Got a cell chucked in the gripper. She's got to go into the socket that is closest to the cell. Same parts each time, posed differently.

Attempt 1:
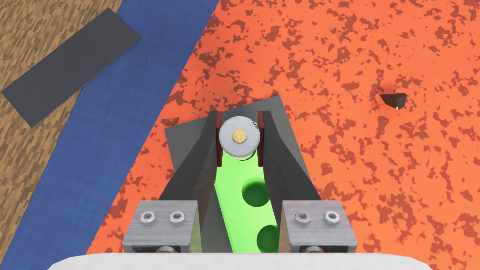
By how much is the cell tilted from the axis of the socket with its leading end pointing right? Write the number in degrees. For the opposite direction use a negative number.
-1

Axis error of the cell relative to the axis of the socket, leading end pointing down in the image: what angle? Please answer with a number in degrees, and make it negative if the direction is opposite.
-10

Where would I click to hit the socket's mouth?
x=242, y=146

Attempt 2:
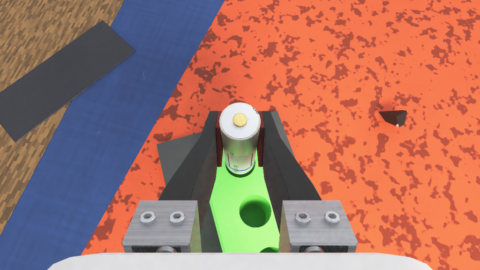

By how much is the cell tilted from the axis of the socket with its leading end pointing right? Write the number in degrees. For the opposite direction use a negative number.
0

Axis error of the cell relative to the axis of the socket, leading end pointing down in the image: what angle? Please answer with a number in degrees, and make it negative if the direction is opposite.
0

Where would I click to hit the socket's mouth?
x=240, y=162

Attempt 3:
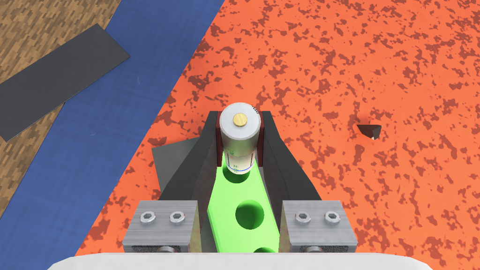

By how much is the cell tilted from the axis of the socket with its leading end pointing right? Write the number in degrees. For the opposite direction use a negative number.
6

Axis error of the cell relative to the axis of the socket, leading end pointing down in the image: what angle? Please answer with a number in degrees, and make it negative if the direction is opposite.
0

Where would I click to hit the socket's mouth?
x=236, y=169

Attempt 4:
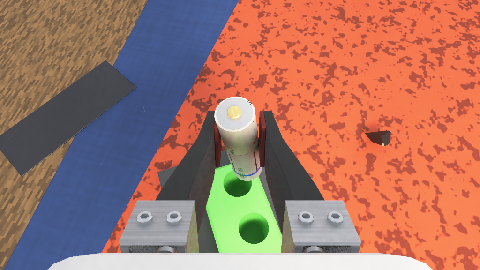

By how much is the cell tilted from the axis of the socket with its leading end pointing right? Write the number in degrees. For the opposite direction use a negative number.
6

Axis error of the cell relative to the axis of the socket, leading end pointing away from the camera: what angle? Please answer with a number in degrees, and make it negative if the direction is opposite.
-1

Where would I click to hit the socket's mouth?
x=237, y=183

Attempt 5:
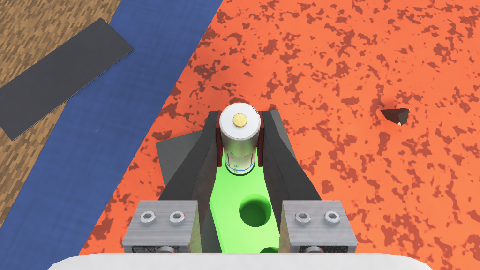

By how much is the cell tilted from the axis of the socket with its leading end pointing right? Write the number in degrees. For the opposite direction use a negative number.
0

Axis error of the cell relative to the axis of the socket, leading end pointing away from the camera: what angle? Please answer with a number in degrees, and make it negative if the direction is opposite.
0

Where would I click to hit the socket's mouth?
x=239, y=161

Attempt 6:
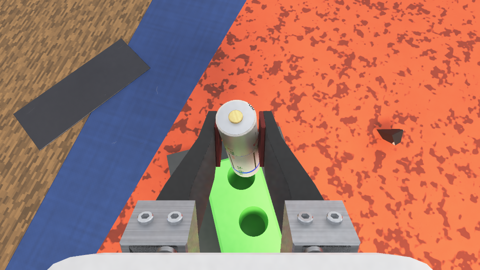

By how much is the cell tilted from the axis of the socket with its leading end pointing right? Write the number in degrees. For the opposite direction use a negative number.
3

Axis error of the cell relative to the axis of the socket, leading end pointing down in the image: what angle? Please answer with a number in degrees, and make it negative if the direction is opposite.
2

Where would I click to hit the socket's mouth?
x=241, y=176

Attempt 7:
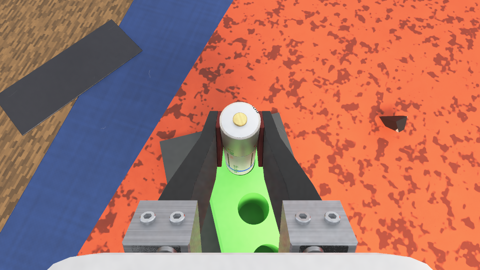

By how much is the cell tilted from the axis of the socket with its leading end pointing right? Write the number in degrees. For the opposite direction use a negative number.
0

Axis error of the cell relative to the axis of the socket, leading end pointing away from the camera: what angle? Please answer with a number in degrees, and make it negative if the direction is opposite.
0

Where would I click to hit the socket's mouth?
x=240, y=160

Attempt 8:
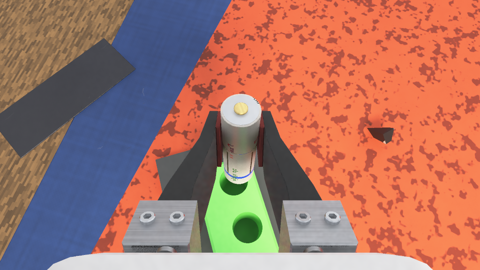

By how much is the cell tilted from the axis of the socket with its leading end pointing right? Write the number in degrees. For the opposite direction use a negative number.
-1

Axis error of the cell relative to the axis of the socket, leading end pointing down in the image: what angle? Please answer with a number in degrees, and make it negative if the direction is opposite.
11

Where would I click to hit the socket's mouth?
x=233, y=181
